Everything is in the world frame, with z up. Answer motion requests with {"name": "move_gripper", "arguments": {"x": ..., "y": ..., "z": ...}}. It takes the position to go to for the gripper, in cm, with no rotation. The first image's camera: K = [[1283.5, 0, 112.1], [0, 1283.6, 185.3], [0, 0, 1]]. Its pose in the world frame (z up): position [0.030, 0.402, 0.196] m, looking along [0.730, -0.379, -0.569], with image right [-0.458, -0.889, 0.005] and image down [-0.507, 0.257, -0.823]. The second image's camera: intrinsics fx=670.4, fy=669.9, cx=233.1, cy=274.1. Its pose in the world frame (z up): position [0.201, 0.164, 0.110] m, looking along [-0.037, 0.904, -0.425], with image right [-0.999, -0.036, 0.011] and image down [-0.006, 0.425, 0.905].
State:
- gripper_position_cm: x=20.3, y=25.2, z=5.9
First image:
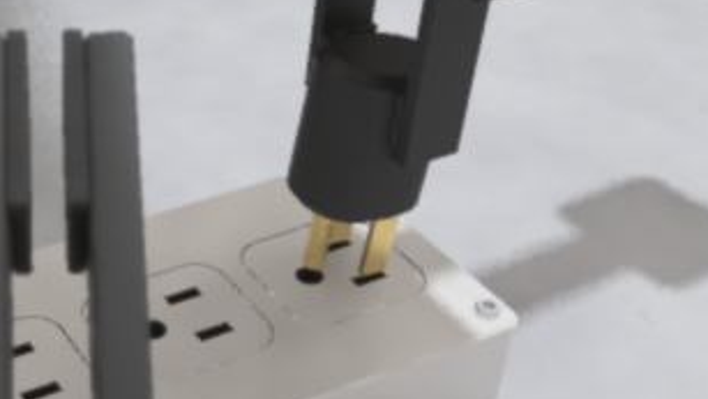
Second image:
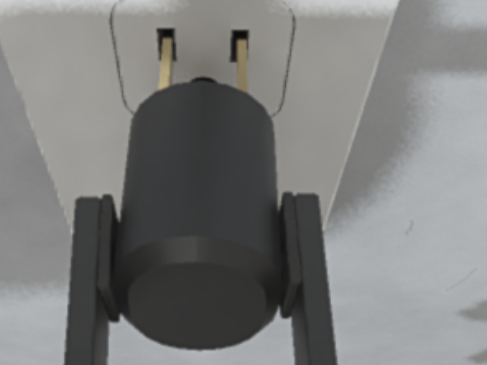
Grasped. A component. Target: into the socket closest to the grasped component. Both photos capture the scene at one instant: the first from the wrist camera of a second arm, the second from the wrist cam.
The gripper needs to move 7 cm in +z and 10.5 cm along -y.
{"name": "move_gripper", "arguments": {"x": 20.3, "y": 14.7, "z": 12.9}}
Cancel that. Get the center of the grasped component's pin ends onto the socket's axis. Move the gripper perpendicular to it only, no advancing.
{"name": "move_gripper", "arguments": {"x": 20.3, "y": 25.2, "z": 5.9}}
